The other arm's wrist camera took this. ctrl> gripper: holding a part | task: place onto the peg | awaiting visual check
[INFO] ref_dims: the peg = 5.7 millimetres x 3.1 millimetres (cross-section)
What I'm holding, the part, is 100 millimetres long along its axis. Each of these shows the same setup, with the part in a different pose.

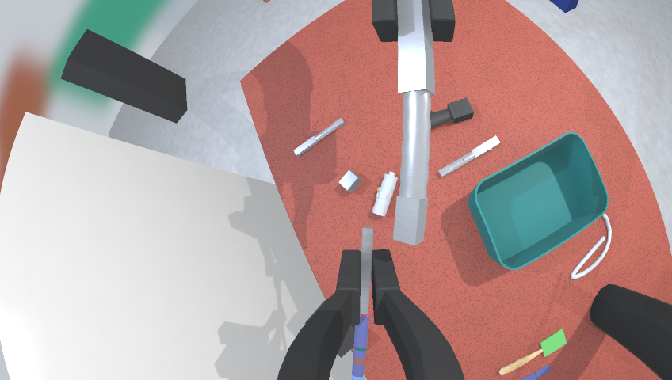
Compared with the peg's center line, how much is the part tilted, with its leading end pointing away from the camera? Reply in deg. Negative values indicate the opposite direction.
5

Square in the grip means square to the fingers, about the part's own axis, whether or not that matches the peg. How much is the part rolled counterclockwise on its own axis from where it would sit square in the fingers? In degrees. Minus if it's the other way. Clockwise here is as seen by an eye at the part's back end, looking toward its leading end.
-27

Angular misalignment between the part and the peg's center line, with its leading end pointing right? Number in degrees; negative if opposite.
-2

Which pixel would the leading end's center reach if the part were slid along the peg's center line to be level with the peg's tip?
(407, 242)

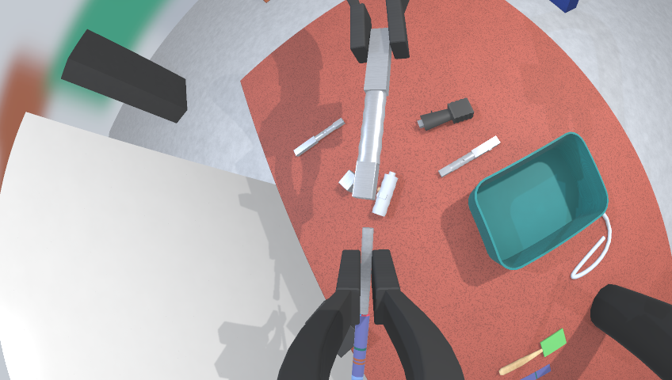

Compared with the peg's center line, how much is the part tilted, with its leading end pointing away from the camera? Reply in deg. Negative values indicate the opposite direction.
-8

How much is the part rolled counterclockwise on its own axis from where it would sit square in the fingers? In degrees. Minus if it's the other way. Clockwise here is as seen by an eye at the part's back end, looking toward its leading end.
0

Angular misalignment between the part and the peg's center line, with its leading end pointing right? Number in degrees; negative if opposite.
-6

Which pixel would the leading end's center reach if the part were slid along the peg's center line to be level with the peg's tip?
(362, 228)

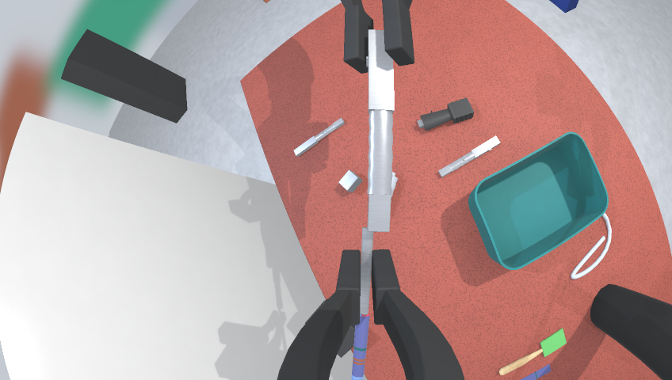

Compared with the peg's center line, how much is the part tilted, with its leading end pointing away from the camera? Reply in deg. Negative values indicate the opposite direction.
0

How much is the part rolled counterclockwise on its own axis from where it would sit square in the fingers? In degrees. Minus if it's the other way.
31

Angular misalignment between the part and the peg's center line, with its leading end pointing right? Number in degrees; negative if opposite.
0

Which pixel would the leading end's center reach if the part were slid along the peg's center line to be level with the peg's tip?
(378, 230)

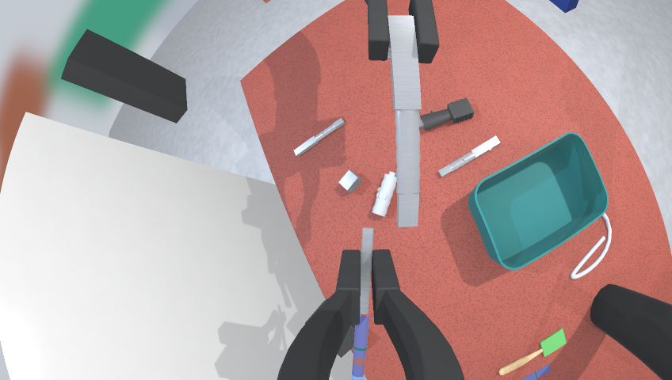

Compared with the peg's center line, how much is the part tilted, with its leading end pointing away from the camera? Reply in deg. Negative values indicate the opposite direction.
15

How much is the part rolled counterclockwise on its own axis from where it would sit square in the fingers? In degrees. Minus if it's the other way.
1

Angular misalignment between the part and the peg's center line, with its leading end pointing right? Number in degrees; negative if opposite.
2

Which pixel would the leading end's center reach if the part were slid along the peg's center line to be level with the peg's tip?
(406, 228)

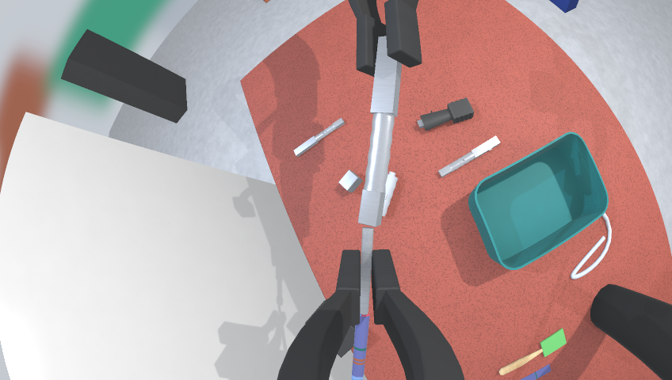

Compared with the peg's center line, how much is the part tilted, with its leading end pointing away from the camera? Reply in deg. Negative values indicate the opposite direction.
2

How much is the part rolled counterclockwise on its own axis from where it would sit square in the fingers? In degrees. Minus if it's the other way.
22

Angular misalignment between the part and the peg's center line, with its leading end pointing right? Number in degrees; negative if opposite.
-6

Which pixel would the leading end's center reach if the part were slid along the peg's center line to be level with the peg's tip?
(369, 226)

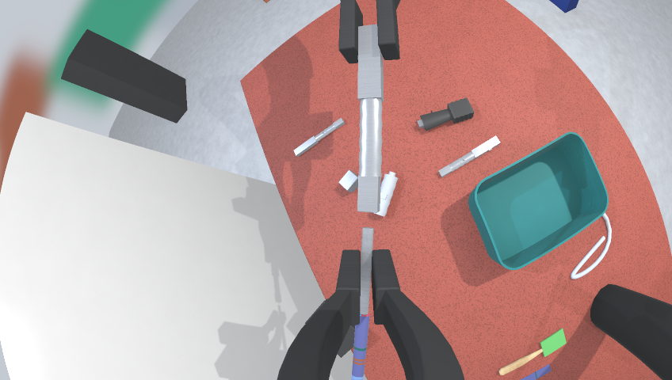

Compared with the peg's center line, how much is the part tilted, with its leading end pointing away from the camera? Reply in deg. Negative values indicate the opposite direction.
0

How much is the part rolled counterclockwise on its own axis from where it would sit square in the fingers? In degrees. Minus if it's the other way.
0

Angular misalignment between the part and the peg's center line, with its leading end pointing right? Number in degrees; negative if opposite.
0

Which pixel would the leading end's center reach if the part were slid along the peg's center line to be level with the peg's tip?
(368, 227)

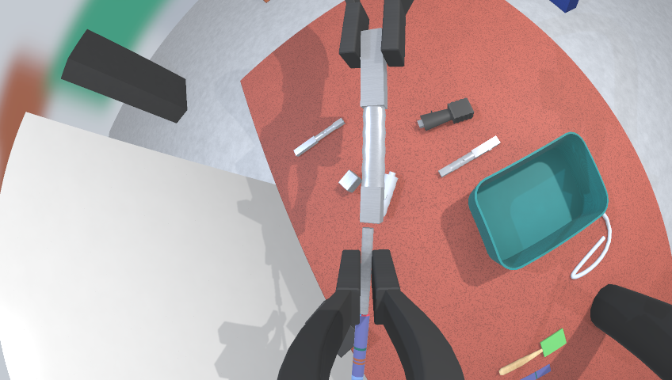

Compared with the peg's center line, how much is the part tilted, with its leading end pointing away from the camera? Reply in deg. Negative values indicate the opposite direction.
0

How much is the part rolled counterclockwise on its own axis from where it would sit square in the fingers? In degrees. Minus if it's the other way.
-2

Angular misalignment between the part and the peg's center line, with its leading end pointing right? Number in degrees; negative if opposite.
0

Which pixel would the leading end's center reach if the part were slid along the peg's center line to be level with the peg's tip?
(371, 228)
